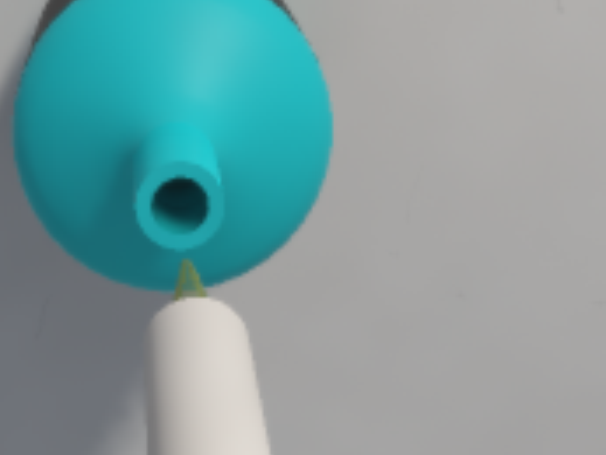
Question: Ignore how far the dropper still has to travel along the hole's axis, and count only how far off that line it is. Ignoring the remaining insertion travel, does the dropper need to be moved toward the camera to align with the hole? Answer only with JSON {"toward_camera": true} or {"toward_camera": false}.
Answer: {"toward_camera": true}

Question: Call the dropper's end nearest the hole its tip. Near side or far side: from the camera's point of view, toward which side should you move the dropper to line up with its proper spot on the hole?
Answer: Near side

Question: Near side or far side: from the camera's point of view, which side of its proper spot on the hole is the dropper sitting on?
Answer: Far side

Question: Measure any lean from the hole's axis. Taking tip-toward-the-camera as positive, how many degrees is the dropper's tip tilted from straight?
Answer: 4 degrees

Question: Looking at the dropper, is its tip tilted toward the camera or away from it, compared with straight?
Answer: toward

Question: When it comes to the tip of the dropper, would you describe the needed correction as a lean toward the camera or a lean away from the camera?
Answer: Away
